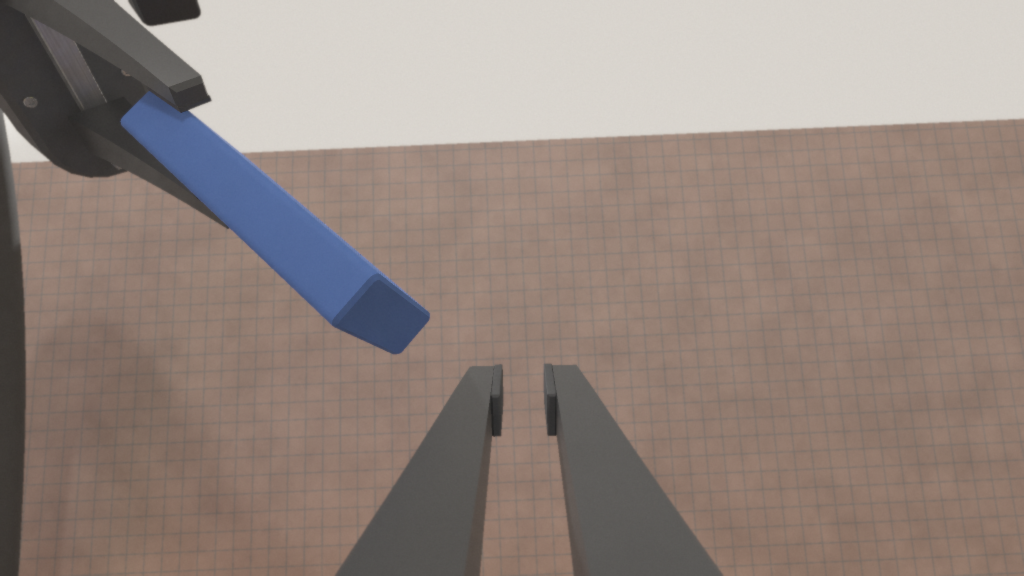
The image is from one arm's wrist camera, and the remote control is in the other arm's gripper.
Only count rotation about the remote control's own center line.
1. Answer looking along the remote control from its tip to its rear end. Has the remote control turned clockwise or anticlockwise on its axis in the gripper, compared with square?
anticlockwise
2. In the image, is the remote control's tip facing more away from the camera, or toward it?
toward
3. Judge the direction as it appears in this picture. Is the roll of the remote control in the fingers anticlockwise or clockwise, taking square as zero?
anticlockwise
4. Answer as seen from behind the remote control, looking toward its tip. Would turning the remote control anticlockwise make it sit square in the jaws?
yes
